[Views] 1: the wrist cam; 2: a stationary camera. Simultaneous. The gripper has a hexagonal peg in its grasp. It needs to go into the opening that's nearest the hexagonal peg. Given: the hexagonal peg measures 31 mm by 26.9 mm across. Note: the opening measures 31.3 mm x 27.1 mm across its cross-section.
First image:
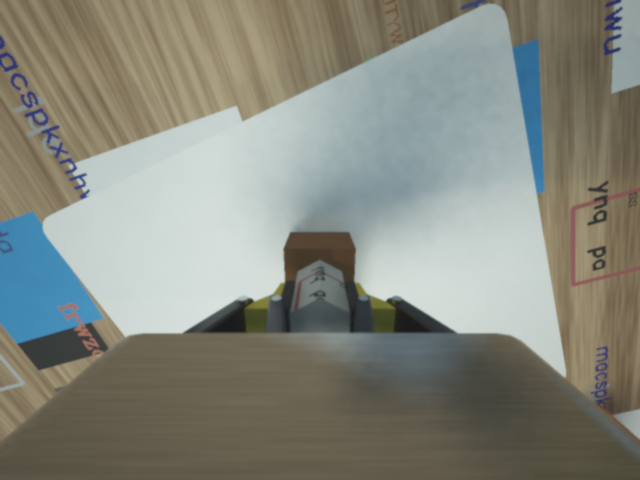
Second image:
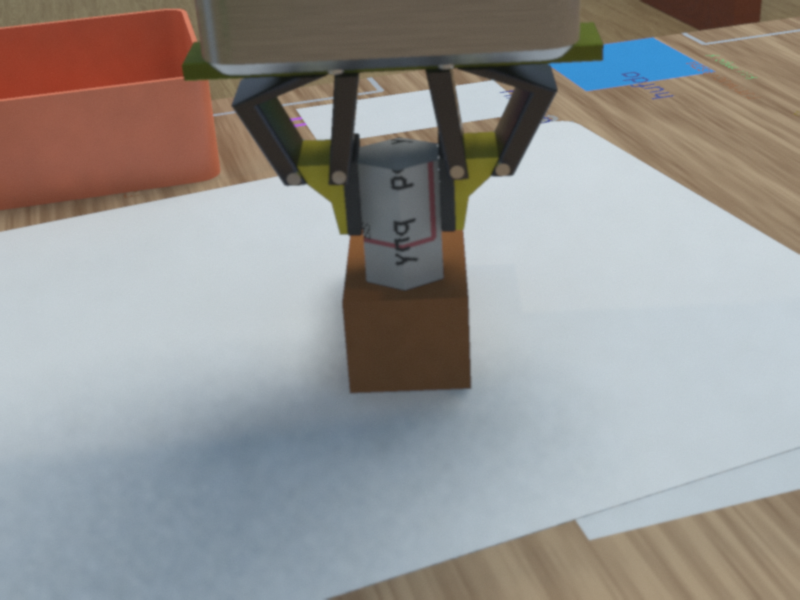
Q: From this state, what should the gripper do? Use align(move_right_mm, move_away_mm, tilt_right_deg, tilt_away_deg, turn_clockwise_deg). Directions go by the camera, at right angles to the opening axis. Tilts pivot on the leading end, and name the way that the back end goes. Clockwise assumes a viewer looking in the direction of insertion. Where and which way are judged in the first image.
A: align(0.0, 0.0, 0, 0, 0)
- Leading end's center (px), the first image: (319, 282)
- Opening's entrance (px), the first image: (319, 282)
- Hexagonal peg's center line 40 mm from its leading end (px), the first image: (320, 322)
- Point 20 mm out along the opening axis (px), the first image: (319, 299)
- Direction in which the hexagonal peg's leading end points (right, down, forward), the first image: [0.00, -0.31, 0.95]
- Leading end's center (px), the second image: (405, 269)
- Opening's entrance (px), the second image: (405, 270)
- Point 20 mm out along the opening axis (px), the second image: (402, 219)
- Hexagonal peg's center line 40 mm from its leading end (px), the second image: (398, 165)
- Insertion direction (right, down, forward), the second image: [0.05, 0.88, 0.47]
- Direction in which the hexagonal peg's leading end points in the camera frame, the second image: [0.06, 0.88, 0.47]
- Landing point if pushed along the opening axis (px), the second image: (405, 270)
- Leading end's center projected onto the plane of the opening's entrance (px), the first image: (319, 282)

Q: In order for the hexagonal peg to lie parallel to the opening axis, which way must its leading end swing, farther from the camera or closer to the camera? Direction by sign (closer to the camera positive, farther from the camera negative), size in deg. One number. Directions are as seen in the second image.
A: 0
